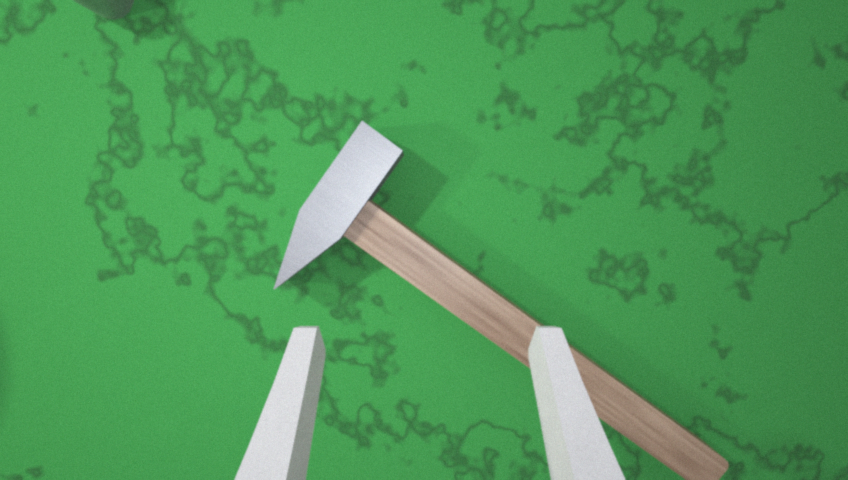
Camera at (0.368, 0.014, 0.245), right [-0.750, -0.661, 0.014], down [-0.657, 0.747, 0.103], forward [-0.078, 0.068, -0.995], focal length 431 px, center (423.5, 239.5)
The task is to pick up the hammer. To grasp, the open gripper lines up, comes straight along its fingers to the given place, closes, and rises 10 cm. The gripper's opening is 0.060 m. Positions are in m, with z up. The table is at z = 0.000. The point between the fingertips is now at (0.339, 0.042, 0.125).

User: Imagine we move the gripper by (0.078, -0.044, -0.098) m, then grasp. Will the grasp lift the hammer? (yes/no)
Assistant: no
